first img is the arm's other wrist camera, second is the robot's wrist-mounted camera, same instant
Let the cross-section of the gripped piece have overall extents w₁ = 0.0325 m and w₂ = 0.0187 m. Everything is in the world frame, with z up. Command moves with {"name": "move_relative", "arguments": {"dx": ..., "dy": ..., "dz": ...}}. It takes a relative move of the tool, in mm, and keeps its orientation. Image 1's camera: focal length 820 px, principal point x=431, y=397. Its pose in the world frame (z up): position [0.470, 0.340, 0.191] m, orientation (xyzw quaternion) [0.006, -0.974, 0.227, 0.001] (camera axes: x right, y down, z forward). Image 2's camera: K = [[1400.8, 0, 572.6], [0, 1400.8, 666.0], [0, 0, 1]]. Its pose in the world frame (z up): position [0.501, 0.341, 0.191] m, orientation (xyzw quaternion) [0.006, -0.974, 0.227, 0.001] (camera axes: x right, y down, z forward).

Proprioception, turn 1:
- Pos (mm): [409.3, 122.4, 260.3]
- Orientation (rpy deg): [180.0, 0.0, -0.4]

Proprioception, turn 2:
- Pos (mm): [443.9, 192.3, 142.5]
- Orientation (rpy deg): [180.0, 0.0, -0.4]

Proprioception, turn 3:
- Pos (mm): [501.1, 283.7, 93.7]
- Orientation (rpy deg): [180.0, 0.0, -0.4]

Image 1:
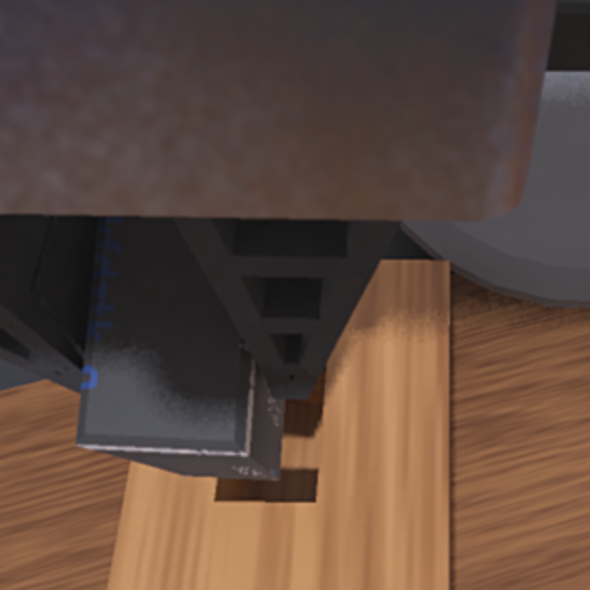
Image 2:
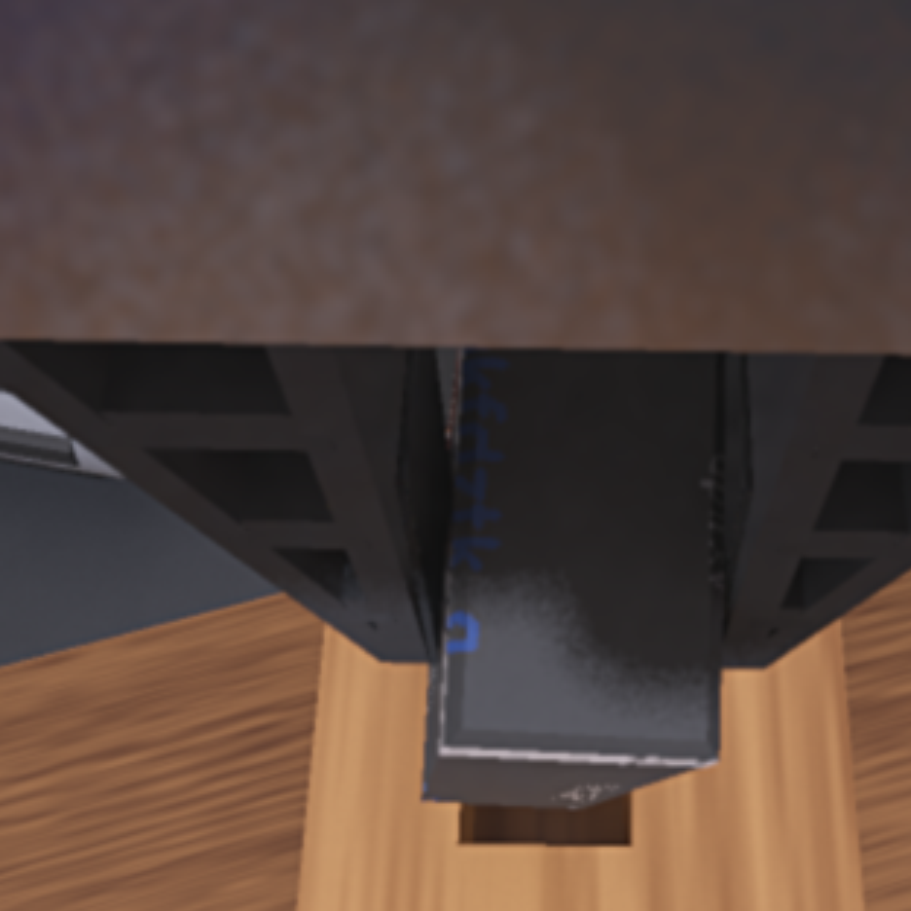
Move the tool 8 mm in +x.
{"name": "move_relative", "arguments": {"dx": 8.0, "dy": 0.0, "dz": 0.0}}
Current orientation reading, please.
[180.0, 0.0, -0.4]
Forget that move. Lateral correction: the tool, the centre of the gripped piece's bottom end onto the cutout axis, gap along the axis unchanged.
{"name": "move_relative", "arguments": {"dx": -4.8, "dy": 0.0, "dz": 0.0}}
